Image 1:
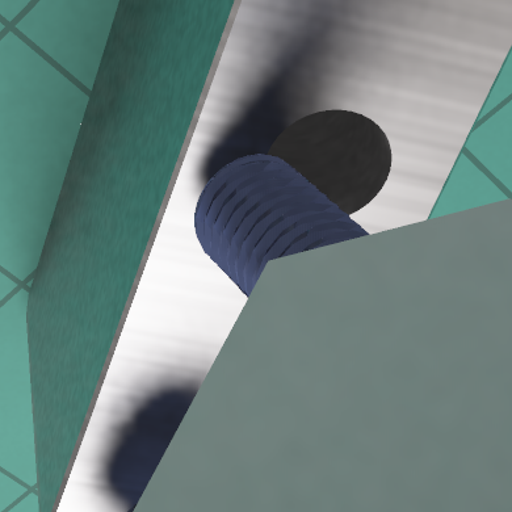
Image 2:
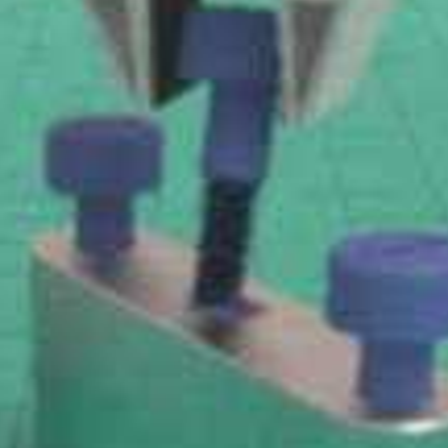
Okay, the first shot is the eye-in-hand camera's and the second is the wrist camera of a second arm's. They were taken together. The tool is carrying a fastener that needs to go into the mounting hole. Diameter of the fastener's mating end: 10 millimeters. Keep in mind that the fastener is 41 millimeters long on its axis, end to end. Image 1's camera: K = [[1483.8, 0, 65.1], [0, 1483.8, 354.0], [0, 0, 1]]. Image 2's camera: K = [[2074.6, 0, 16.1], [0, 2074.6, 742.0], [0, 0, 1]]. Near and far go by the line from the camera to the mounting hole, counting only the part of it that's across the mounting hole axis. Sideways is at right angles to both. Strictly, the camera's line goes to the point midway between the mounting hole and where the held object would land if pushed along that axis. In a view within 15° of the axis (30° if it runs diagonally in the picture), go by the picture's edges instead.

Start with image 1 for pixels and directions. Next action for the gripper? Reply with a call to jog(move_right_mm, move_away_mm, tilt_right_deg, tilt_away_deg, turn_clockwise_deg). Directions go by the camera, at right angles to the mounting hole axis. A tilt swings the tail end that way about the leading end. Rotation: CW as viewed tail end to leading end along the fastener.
jog(7.1, -0.2, -17, 0, 0)
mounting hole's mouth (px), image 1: (327, 167)
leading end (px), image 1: (247, 208)
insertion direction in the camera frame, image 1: [-0.06, -0.61, 0.79]
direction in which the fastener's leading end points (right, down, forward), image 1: [-0.32, -0.49, 0.81]
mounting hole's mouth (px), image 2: (233, 309)
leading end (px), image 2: (214, 312)
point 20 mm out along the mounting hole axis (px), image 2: (236, 170)
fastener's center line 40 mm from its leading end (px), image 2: (254, 18)
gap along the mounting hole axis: 1.4 mm
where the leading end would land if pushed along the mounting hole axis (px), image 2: (214, 322)
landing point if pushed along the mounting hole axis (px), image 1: (244, 198)

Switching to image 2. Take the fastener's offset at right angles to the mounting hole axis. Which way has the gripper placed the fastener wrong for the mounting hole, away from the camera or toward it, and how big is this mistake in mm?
Toward the camera, 6.6 mm.

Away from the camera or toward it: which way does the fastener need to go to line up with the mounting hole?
away
